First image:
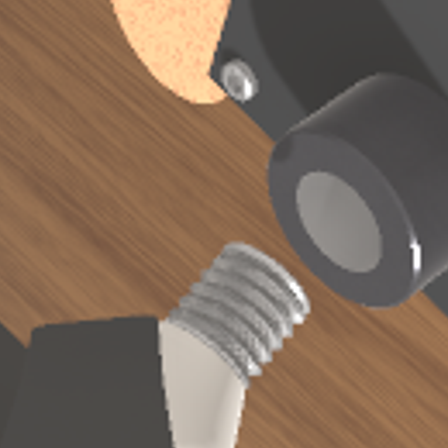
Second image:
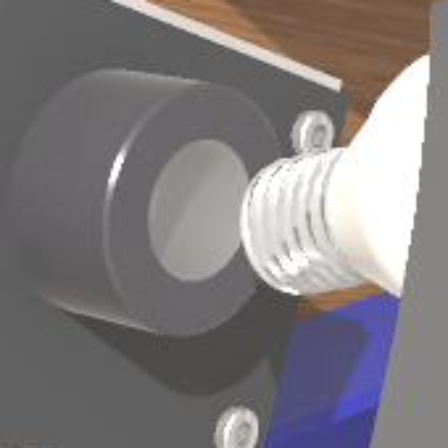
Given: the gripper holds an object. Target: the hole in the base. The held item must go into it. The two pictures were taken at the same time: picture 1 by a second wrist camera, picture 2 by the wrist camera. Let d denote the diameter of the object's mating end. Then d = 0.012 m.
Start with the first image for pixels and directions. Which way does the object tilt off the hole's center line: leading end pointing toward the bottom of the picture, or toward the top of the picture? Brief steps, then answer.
Leading end at [268, 277]
10 mm back along its center line: [212, 346]
If it were straight, that would be at [202, 326]
The difference has a component of 22.1 px toward the bottom of the picture
At about 9.38 px/mm, that's 22.1 / 9.38 = 2.4 mm
Its tail end leans asin(2.4 / 10) = 14° that way, so its leading end points toward the top of the picture
=> Up
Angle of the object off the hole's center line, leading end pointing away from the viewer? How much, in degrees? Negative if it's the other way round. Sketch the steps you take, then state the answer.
If it were straight, the object would be seen about 60° from end-on
It's seen about 71° from end-on
Its tail end leans 71 - 60 = 11° away from the viewer, so its leading end points toward the viewer
=> -11
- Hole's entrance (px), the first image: [338, 222]
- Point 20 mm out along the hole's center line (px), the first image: [209, 317]
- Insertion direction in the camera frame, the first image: [0.74, -0.56, 0.38]
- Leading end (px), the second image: [289, 227]
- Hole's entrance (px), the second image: [200, 210]
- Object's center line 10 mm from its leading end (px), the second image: [366, 212]
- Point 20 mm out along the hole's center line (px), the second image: [367, 243]
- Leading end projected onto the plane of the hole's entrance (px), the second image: [198, 209]
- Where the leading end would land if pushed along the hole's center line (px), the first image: [340, 224]
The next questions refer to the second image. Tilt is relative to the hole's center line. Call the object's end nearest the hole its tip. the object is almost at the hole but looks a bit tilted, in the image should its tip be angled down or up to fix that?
its tip should be angled up.
